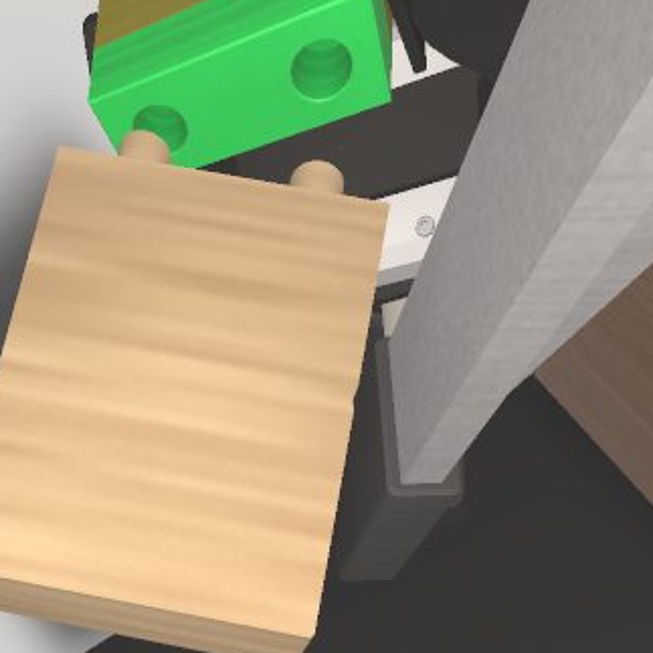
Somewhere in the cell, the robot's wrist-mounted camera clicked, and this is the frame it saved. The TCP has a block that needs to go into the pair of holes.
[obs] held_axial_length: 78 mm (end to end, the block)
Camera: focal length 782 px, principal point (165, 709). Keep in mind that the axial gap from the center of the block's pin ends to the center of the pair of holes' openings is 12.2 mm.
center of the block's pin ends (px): (231, 166)
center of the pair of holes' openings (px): (236, 103)
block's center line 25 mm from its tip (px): (201, 301)
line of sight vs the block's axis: 44.5°
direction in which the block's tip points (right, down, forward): [0.20, -0.96, 0.19]
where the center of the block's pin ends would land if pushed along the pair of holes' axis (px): (235, 104)
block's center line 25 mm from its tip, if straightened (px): (221, 302)
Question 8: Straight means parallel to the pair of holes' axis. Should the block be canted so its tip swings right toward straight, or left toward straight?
Left
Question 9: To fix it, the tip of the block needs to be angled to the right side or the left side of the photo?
It needs to be angled to the left side.
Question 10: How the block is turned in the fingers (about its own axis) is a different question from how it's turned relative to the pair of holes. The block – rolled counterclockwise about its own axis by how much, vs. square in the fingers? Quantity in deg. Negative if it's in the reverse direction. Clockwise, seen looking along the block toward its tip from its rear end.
+0.1
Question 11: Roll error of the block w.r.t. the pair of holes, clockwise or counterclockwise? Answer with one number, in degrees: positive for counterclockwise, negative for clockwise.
-25.3
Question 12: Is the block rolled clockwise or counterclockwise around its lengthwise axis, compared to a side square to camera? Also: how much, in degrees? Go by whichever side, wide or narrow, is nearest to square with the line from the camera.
counterclockwise, 6.3°
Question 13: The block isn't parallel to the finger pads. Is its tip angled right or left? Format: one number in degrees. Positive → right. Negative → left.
+12.8
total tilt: 7.3°
